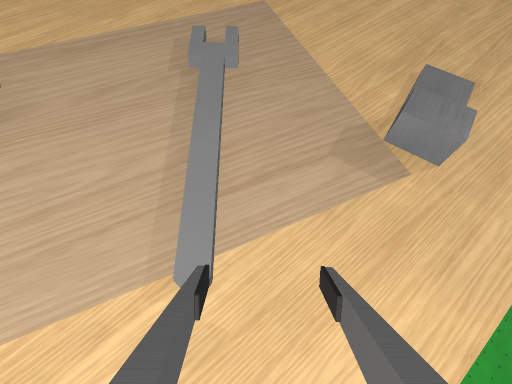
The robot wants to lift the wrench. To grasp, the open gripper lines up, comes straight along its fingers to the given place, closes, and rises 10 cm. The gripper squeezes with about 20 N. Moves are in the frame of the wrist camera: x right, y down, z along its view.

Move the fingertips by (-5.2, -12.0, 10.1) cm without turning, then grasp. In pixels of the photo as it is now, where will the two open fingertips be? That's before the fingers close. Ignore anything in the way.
(171, 114) and (239, 115)

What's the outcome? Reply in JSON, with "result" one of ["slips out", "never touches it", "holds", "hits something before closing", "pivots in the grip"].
{"result": "holds"}
